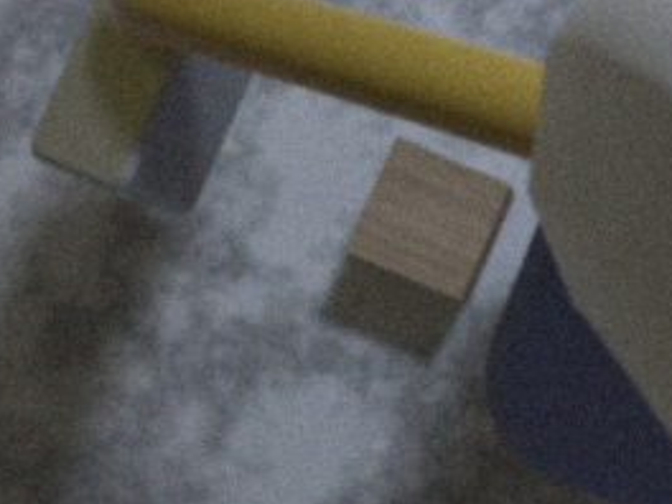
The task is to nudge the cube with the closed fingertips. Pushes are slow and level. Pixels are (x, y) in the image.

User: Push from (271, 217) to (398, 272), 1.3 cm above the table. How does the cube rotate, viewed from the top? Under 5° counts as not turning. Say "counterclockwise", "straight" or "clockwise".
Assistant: counterclockwise
